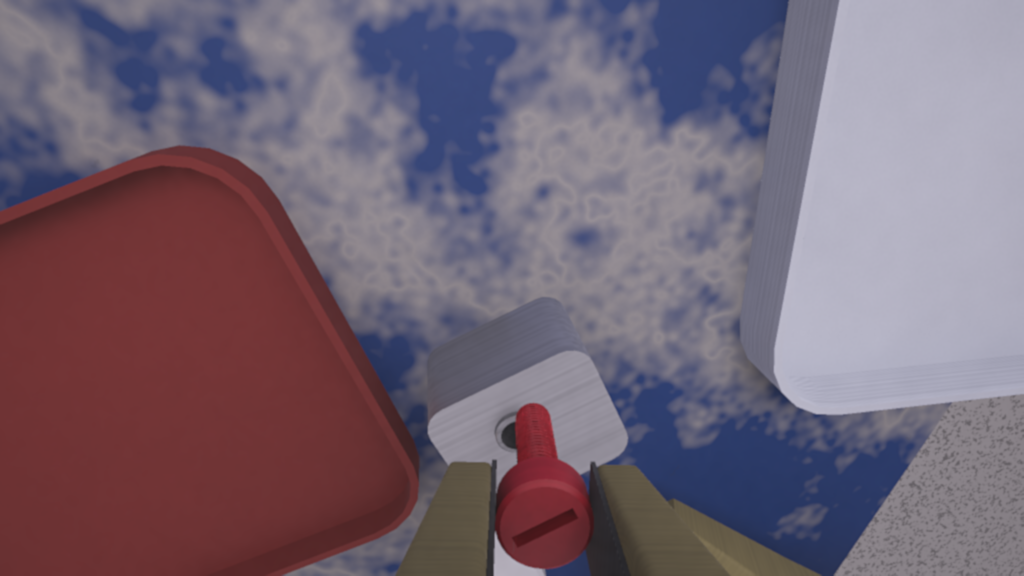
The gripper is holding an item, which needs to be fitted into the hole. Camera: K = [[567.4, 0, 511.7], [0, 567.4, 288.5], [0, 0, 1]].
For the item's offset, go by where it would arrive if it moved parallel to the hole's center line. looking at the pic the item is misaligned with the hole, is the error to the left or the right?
to the right

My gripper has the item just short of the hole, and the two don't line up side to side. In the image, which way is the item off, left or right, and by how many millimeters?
Right, 4.3 mm

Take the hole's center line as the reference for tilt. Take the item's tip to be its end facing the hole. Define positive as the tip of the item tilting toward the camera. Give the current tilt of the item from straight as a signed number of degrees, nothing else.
-14

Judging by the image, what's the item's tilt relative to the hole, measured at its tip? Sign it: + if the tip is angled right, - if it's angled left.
4°

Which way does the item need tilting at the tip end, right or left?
Left

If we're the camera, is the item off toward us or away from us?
toward us
